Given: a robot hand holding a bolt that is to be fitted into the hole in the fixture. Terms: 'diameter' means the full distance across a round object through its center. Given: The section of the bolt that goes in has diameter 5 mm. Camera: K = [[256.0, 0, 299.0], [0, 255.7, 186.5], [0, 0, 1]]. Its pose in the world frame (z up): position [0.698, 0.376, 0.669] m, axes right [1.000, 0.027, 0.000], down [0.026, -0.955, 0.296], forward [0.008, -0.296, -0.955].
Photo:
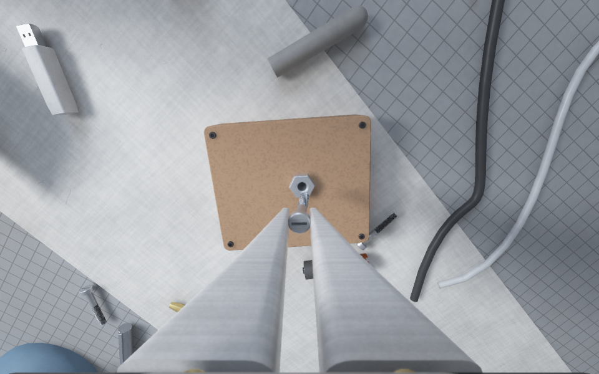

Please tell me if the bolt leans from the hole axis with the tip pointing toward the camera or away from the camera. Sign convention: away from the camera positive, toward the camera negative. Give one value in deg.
1
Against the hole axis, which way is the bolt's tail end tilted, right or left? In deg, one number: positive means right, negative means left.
-5
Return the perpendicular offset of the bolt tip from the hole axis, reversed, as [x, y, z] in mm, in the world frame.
[-1.3, 0.2, 0.0]
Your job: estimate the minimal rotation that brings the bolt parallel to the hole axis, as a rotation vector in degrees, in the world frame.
[1, 5, 0]
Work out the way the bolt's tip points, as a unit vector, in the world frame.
[0.08, -0.02, -1.00]
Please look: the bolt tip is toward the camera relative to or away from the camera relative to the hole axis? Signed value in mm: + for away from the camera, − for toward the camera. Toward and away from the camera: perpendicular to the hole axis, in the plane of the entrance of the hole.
0.3
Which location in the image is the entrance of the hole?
(302, 187)
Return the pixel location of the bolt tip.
(304, 196)
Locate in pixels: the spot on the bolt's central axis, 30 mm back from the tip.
(300, 217)
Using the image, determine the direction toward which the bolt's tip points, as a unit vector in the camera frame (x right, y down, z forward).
[0.08, -0.28, 0.96]
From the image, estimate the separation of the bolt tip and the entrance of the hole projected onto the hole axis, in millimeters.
16.1 mm
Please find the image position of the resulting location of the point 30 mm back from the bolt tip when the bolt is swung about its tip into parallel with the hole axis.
(306, 218)
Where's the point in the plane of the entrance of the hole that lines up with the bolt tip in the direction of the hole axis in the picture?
(304, 187)
